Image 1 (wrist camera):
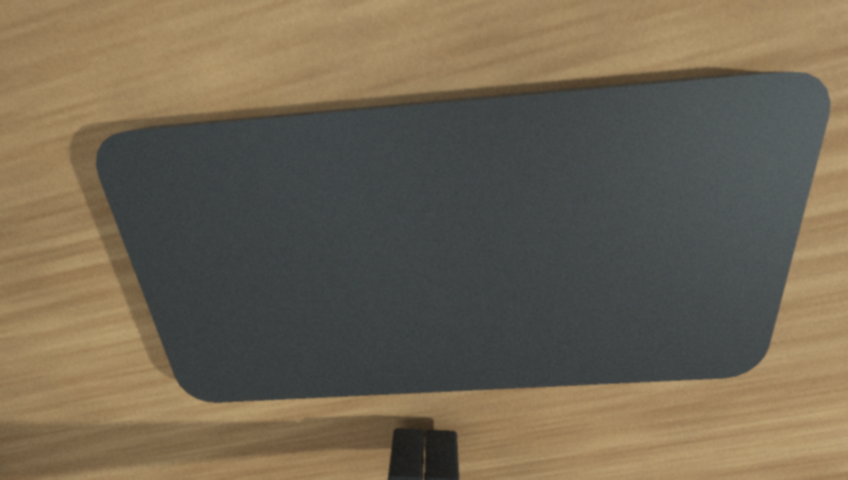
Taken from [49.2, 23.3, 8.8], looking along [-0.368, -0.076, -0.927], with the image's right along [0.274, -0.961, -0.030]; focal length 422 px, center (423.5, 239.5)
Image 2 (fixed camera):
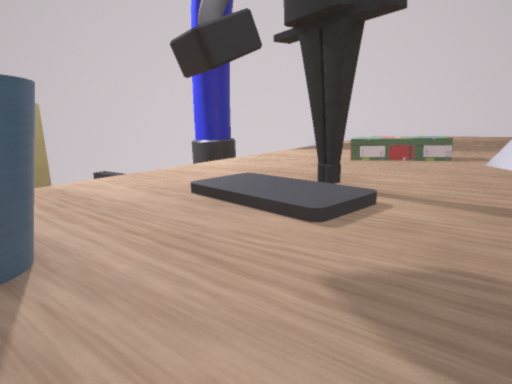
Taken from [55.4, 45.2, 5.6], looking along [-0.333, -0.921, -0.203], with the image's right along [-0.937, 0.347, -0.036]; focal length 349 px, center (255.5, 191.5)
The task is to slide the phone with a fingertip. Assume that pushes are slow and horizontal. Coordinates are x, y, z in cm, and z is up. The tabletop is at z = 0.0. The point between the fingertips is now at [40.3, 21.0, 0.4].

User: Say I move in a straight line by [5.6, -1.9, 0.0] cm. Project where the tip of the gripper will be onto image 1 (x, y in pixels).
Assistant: [580, 281]

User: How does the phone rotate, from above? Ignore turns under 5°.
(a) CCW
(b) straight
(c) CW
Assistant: a
